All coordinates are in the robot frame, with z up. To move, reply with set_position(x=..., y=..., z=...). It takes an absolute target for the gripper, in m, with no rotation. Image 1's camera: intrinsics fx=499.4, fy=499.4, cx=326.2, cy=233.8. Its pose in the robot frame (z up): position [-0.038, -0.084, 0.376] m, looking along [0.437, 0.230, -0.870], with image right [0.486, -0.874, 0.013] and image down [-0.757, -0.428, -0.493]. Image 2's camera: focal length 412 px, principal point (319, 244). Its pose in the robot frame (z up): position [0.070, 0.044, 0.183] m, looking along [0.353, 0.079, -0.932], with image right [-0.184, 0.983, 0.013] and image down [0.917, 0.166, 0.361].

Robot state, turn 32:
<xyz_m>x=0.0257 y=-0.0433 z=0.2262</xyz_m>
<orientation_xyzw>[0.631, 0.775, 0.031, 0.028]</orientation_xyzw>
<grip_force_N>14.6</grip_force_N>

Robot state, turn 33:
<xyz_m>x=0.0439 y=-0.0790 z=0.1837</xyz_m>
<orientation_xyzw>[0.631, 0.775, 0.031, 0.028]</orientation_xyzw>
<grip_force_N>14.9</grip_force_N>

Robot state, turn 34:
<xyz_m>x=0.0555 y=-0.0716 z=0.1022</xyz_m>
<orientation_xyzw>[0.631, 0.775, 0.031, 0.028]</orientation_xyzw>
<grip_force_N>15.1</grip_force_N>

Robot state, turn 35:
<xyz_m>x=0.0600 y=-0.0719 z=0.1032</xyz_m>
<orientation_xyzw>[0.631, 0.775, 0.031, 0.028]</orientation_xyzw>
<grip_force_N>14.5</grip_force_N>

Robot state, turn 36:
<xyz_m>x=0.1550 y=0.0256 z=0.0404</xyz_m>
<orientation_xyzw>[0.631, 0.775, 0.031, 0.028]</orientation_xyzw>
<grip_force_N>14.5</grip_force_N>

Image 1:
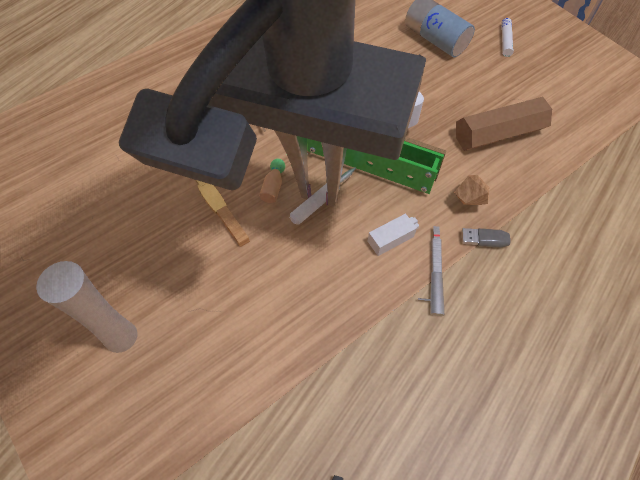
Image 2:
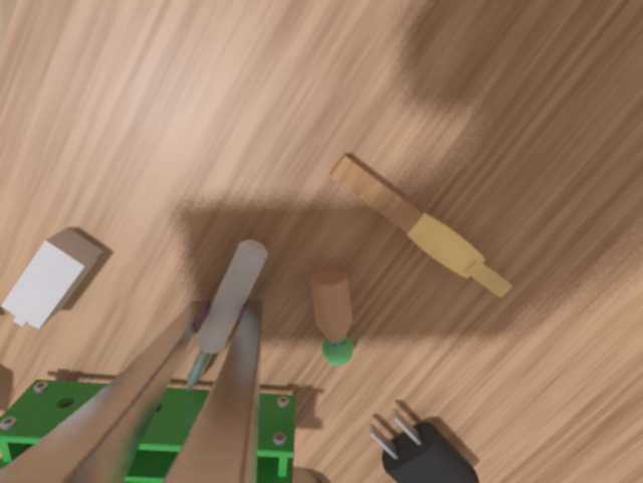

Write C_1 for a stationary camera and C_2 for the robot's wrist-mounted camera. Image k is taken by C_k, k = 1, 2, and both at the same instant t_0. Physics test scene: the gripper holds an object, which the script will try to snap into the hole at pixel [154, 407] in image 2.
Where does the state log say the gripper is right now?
x=0.1550 y=0.0256 z=0.0404
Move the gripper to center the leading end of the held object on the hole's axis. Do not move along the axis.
set_position(x=0.1560, y=0.0149, z=0.0489)
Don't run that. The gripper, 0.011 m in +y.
set_position(x=0.1550, y=0.0366, z=0.0404)
